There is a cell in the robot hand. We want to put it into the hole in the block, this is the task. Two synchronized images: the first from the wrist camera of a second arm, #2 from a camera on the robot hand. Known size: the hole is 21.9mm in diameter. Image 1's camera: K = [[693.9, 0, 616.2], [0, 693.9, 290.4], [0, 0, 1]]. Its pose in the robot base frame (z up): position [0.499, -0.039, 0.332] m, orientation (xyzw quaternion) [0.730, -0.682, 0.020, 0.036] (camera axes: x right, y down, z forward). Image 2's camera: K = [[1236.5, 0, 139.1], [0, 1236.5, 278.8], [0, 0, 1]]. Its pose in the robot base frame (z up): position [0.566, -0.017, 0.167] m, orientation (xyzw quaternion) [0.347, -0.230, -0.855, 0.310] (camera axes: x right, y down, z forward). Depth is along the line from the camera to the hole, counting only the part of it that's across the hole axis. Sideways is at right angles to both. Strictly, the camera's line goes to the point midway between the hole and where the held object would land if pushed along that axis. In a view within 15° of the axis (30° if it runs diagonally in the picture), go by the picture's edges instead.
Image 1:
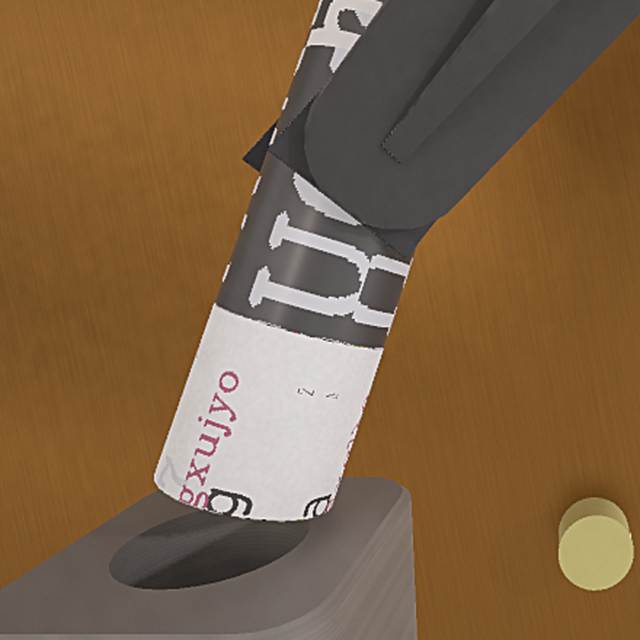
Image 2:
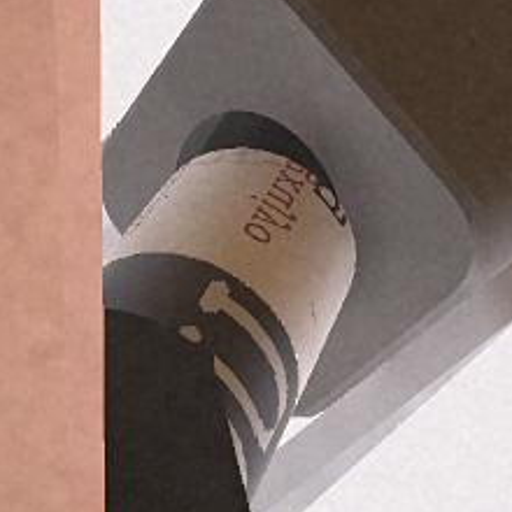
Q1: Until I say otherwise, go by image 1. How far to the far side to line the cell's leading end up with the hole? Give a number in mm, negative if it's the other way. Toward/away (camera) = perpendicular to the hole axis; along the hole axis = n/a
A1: -0.2
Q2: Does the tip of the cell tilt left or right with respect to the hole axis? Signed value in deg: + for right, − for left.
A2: -20.8
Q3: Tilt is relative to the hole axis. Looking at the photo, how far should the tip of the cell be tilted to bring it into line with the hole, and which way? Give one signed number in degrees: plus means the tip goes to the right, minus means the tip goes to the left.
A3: 20.8°
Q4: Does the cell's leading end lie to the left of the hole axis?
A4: no
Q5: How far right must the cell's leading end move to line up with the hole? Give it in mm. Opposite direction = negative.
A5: -3.9
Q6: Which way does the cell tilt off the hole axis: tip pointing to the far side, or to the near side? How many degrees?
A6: 2.0° to the near side
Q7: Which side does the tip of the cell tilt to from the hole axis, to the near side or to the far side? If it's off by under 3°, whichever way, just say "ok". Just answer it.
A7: ok
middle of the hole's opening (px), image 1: (215, 540)
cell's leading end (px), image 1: (247, 491)
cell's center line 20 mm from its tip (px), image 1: (297, 341)
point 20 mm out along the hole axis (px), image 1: (202, 387)
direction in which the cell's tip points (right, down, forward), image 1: [-0.29, 0.95, -0.08]
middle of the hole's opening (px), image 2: (255, 211)
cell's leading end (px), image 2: (252, 244)
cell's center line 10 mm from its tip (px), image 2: (221, 292)
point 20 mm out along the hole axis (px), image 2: (126, 285)
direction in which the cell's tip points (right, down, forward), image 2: [0.36, -0.47, 0.81]
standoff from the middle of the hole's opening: 5.6 mm
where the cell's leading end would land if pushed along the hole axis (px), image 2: (285, 224)
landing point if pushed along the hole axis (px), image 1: (250, 532)
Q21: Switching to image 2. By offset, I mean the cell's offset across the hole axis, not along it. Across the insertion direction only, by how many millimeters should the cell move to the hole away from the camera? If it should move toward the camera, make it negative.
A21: +2.8 mm
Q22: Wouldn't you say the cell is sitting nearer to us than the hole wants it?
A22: Yes
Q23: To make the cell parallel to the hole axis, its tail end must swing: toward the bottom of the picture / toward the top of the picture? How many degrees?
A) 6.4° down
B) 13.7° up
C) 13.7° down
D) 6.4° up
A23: B
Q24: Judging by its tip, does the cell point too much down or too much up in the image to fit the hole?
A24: up
